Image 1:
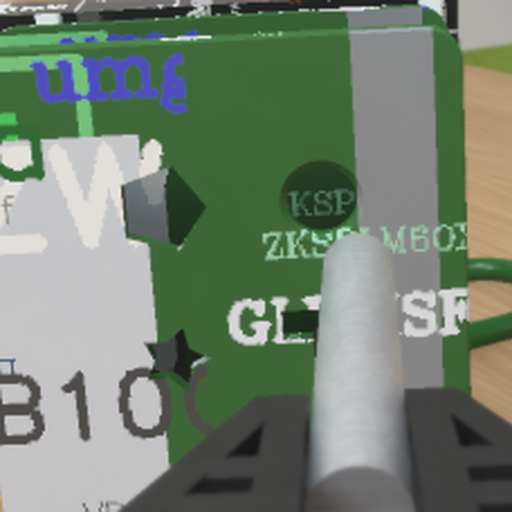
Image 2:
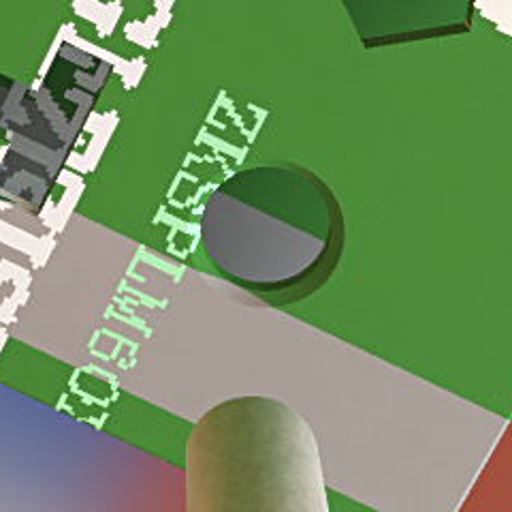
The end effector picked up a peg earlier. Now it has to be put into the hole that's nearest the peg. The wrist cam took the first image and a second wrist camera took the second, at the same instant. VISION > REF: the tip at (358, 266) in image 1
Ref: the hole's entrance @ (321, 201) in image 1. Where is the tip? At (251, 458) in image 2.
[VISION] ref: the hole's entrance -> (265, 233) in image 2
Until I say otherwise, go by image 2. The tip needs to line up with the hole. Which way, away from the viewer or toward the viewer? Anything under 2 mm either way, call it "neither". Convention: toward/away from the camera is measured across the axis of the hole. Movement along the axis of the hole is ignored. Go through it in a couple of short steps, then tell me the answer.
Image 2: tip at (251, 458), hole at (265, 233)
Image 1: tip at (358, 266), hole at (321, 201)
Let g be the gap along the axis, d the offset away from image 2's camera, and s the offset to the right in image 2
s ≈ -2.3 mm
In image 2 it looks 13.4 mm out along the axis: 0.33 g + 0.94 d + 0.02 s = 13.4
In image 1 it looks 7.4 mm out along the axis: 0.26 g - 0.56 d - 0.78 s = 7.4
Solving: g = 29.8 mm, d = 3.8 mm
So: toward
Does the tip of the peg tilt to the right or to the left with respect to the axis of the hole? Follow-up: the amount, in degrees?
left, 1°
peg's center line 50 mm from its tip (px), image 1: (359, 450)
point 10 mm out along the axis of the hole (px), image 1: (321, 221)
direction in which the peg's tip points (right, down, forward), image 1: [0.03, -0.28, 0.96]
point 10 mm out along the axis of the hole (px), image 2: (271, 282)
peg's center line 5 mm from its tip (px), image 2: (255, 493)
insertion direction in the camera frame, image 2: [0.06, -0.24, 0.97]
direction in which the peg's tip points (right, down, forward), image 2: [0.05, -0.23, 0.97]
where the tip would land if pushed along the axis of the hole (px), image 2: (239, 283)
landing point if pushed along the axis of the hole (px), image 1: (353, 200)
